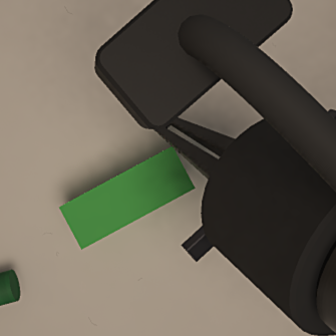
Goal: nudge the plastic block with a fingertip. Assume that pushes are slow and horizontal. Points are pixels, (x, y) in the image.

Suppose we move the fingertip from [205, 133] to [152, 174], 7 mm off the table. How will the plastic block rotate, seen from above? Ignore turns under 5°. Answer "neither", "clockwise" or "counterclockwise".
neither
